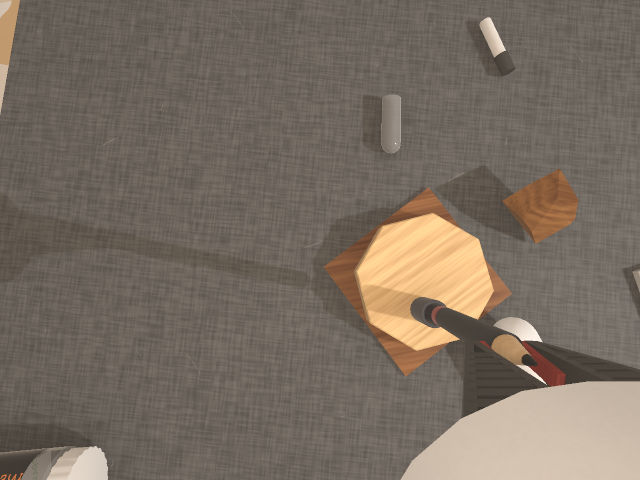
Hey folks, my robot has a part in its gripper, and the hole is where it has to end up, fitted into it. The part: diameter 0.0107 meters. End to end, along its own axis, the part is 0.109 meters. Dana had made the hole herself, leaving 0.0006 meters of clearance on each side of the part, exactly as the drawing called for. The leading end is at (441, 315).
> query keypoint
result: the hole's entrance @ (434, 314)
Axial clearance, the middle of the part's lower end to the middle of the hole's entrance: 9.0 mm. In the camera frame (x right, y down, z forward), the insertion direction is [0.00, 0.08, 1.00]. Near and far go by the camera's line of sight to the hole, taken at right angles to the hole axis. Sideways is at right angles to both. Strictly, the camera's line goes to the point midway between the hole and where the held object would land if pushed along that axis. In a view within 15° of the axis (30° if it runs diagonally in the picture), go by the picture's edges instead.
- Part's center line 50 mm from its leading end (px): (468, 329)
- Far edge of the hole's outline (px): (444, 317)
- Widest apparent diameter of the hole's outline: 21 px
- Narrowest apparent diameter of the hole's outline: 21 px
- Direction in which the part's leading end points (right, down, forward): [0.08, 0.07, 0.99]
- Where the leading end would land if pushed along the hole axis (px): (436, 313)
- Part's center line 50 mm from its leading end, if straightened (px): (478, 329)
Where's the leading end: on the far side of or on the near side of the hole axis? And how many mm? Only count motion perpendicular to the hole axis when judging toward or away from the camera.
Far side, 0.5 mm
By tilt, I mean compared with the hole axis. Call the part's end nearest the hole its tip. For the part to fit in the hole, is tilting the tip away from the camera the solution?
No
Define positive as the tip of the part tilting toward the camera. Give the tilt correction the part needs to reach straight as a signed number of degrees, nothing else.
4.2
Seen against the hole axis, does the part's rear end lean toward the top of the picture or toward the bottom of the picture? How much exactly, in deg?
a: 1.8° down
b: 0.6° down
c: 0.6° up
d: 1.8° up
a
